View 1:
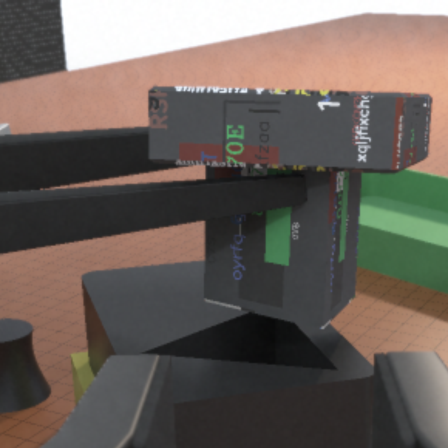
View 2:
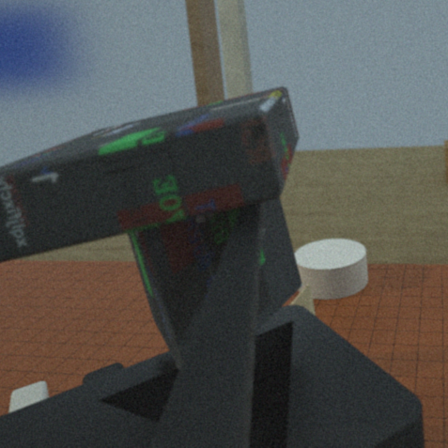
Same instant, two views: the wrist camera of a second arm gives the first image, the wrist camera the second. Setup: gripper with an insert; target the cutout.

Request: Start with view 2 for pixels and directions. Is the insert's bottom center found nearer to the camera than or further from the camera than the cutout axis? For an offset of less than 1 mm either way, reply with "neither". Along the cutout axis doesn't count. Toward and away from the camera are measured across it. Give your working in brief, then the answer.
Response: View 2: bottom at [218, 327], cutout at [226, 386]
View 1: bottom at [293, 308], cutout at [251, 340]
Let g be the gap along the axis, d the offset away from view 2's camera, and s the offset to the right in view 2
s ≈ -0.4 mm
In view 2 it looks 13.7 mm out along the axis: 0.83 g + 0.56 d = 13.7
In view 1 it looks 11.4 mm across the axis (right is positive): 1.0 d - 0.01 s = 11.4
Solving: g = 8.8 mm, d = 11.4 mm
Answer: further
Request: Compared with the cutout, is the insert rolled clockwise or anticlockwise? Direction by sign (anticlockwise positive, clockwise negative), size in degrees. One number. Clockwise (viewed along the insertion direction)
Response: -32
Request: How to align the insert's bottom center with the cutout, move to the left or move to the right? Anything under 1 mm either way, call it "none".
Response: none
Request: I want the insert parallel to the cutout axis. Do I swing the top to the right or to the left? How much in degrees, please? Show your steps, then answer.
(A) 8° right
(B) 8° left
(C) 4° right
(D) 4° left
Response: Bottom at [218, 327]
50 mm back along its center line: [165, 142]
If it were straight, that would be at [196, 137]
The difference has a component of 31.1 px to the left
At about 4.27 px/mm, that's 31.1 / 4.27 = 7.3 mm
Its top leans asin(7.3 / 50) = 8° that way, so its bottom points to the right
Answer: A
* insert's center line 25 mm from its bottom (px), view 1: [297, 213]
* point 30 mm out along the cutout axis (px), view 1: [249, 231]
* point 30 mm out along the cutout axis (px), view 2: [213, 267]
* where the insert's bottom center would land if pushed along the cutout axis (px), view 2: [222, 359]
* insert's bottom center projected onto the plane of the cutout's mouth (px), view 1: [293, 339]
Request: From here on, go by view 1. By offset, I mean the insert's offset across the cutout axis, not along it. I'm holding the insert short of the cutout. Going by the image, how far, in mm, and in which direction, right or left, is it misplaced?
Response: 11.4 mm, right
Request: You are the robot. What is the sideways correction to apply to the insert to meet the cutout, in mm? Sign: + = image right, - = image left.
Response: -11.4 mm
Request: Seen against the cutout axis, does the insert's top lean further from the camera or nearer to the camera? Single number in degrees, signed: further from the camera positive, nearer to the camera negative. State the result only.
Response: +8
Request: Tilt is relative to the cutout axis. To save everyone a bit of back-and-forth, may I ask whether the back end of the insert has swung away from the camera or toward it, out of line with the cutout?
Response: Away
